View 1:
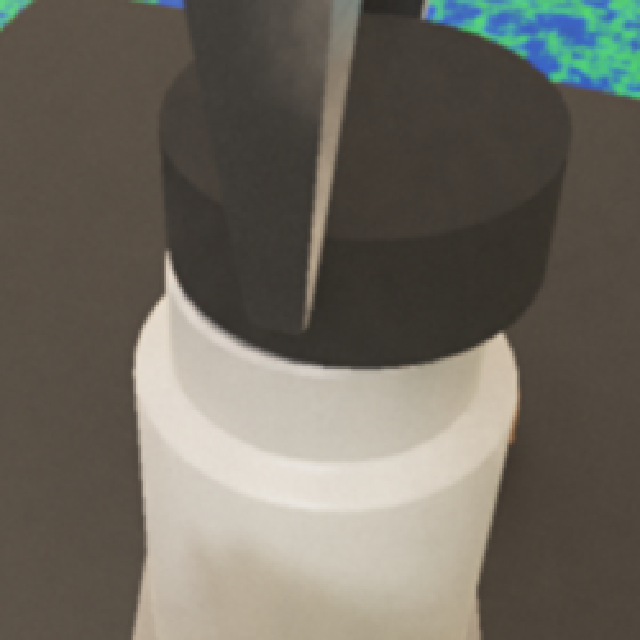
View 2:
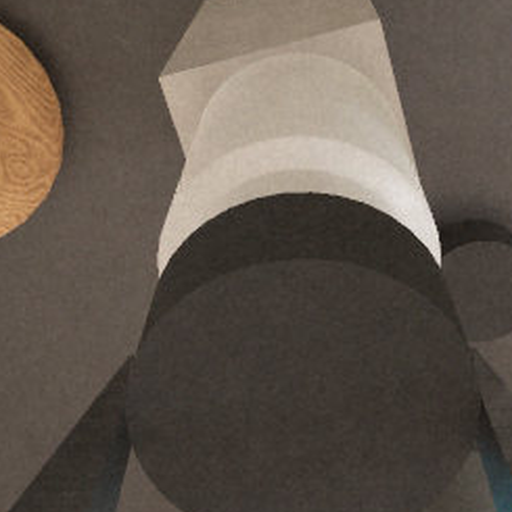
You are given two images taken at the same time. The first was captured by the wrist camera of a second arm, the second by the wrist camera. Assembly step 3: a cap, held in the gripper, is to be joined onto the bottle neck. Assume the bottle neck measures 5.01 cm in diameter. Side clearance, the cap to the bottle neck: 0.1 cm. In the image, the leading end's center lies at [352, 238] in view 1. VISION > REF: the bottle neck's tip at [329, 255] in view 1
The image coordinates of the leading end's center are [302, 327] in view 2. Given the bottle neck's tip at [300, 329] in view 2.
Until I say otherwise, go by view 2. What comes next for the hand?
Shift the cap 3.4 mm to the far side. Then guide it straight on.
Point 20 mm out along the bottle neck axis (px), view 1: [336, 147]
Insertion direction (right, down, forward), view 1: [0.05, 0.77, 0.64]
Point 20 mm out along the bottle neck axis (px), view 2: [301, 400]
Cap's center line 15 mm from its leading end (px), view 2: [303, 382]
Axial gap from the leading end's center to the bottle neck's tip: 4.5 mm
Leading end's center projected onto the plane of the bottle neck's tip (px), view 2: [302, 313]
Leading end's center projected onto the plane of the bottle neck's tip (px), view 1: [350, 261]
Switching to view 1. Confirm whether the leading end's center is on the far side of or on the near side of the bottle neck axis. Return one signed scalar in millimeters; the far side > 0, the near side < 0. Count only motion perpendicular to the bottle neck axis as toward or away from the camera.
-1.0
